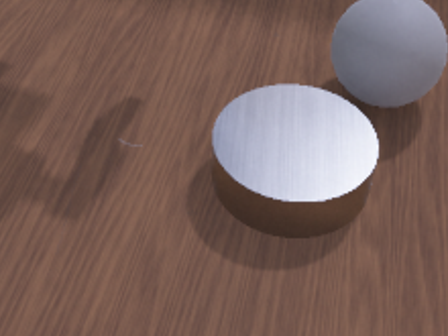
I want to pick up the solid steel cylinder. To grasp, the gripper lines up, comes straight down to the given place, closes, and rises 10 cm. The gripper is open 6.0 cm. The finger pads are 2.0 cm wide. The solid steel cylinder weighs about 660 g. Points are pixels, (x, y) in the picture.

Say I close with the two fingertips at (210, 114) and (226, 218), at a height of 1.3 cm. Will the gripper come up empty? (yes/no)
yes
